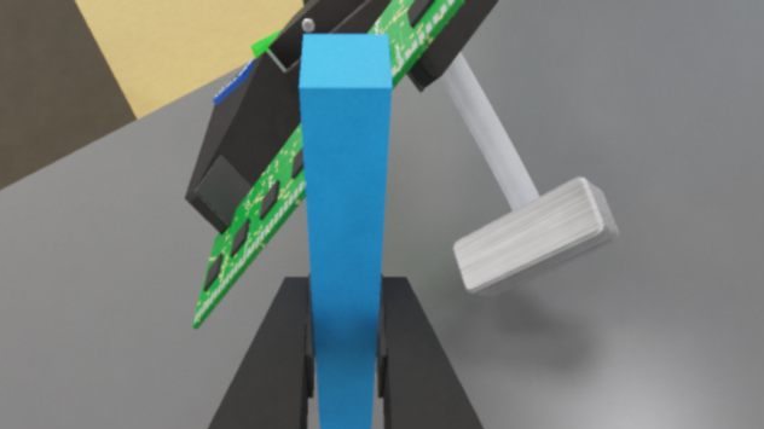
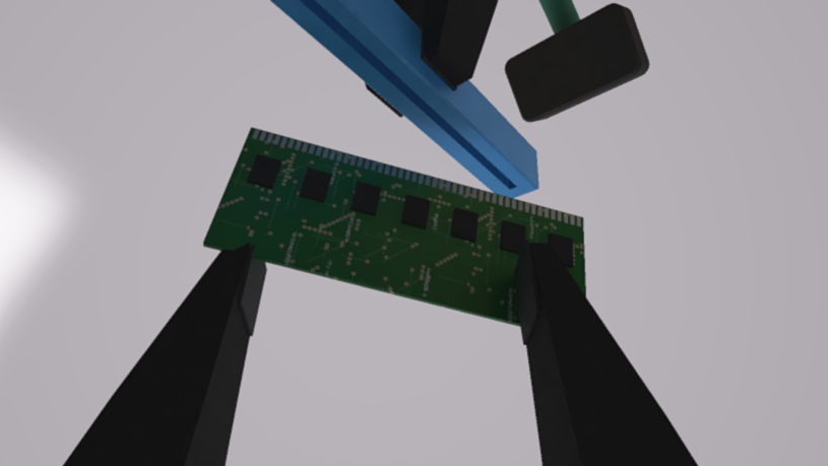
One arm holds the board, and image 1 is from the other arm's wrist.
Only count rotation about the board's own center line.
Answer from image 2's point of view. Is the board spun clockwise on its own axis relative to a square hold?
Yes
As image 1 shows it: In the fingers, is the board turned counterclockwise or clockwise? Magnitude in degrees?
Counterclockwise, 11.8°
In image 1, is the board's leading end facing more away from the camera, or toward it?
Toward
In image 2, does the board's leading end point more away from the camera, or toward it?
Away
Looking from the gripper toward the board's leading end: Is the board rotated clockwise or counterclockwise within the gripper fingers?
Clockwise
